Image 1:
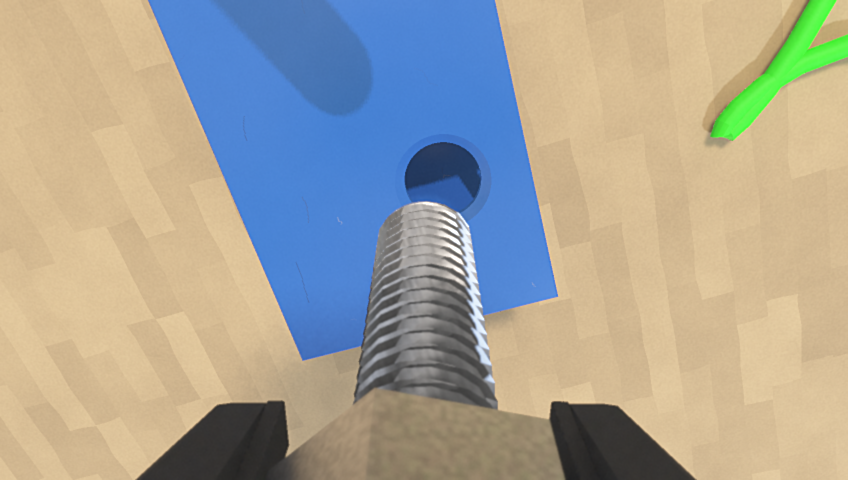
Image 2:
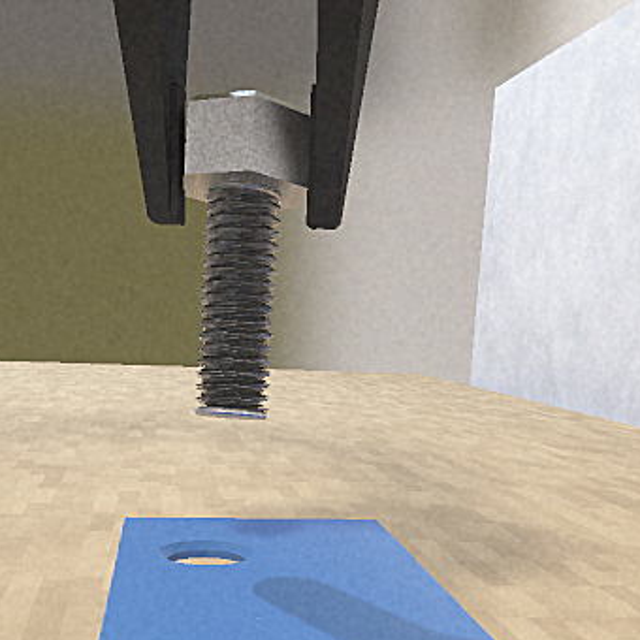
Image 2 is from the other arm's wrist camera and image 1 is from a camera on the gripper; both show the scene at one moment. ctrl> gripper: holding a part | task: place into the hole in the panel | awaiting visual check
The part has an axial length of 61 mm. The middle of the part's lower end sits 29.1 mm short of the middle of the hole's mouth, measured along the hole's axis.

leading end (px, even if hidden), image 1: [424, 241]
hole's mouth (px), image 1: [443, 182]
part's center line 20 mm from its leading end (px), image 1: [424, 317]
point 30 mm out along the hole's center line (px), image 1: [450, 228]
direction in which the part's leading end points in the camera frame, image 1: [0.00, -0.51, 0.86]
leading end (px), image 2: [231, 416]
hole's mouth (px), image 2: [206, 552]
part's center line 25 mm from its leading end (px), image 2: [238, 295]
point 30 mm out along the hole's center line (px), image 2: [208, 412]
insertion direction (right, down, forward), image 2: [-0.04, 0.96, 0.26]
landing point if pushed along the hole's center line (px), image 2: [228, 550]
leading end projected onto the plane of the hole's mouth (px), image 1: [423, 194]

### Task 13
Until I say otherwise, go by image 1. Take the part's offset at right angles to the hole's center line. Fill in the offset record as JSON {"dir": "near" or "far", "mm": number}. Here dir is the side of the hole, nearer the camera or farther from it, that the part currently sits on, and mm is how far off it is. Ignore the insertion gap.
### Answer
{"dir": "far", "mm": 2.2}

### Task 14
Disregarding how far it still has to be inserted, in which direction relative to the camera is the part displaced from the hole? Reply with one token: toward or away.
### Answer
away

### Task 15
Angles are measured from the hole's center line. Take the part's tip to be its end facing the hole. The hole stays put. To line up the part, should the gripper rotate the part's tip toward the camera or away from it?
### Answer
Rotate the tip 9.7° away from the camera.

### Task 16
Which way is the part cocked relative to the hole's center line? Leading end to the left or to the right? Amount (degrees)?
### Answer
right, 1.2°

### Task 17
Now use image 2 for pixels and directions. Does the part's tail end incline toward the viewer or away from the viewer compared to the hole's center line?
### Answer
away

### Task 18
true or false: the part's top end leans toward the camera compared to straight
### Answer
false

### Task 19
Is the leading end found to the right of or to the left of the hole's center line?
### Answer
right

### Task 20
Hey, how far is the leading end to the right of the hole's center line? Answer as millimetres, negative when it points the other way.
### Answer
4.8
